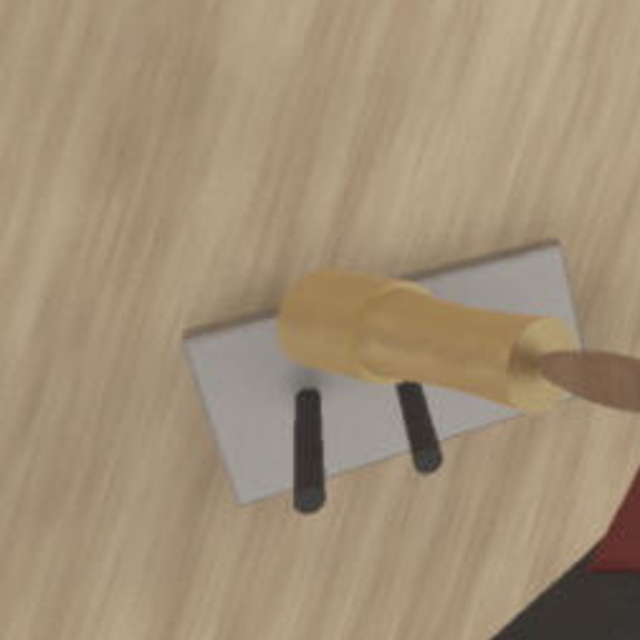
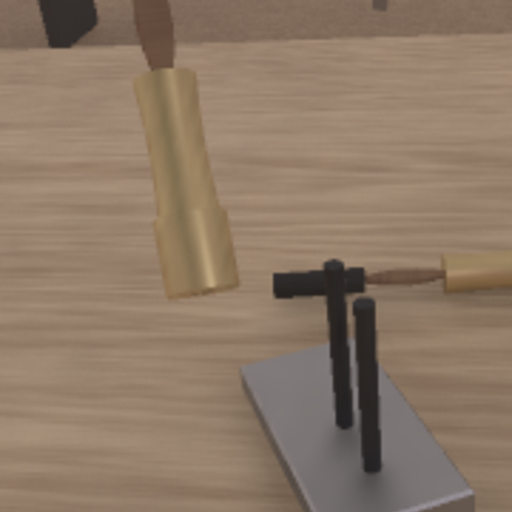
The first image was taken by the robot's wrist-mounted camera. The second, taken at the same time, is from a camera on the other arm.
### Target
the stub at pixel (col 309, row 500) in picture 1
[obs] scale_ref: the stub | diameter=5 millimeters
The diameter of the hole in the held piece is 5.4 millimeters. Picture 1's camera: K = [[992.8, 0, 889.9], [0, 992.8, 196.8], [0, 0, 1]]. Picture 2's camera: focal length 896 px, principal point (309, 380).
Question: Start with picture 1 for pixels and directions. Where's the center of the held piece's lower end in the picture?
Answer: (324, 317)

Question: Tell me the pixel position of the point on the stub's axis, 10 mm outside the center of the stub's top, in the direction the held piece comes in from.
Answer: (310, 527)

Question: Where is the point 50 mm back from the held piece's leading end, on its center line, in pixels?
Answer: (556, 368)

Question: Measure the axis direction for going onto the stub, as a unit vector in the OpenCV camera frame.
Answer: [-0.50, -0.19, 0.84]

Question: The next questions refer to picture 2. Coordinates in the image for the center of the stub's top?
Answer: (363, 302)

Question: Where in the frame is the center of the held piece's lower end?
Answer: (203, 293)

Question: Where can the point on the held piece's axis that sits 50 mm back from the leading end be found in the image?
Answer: (162, 67)

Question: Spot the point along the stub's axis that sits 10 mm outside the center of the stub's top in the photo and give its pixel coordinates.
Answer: (361, 263)

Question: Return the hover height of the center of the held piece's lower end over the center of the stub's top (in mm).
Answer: 6.1 mm

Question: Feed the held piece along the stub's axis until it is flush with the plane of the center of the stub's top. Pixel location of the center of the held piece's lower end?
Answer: (207, 316)

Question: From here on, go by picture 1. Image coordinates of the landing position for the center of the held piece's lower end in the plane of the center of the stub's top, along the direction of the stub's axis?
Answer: (323, 306)

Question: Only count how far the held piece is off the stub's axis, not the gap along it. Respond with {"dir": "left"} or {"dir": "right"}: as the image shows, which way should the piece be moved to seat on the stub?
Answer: {"dir": "left"}

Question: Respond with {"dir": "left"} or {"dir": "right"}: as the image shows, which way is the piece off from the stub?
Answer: {"dir": "right"}

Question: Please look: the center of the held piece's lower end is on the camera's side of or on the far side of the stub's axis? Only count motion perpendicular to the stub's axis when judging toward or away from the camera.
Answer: Camera's side

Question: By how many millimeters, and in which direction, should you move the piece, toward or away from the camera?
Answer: 35.0 mm away from the camera

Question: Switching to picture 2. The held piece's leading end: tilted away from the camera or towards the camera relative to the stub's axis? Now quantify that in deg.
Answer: Towards, 35 degrees
